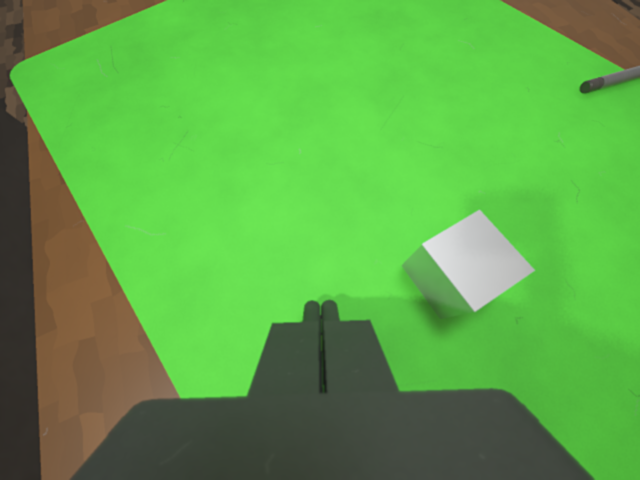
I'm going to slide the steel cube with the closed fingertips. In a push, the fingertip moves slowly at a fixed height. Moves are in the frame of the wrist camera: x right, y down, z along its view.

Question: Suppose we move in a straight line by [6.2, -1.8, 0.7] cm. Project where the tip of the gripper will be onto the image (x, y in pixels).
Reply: [430, 278]

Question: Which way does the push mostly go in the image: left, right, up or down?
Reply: right

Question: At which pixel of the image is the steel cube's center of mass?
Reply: [458, 267]

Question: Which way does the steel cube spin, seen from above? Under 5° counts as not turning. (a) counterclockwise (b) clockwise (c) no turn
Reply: c

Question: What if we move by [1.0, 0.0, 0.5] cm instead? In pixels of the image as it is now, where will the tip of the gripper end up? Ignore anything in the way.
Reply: [337, 310]
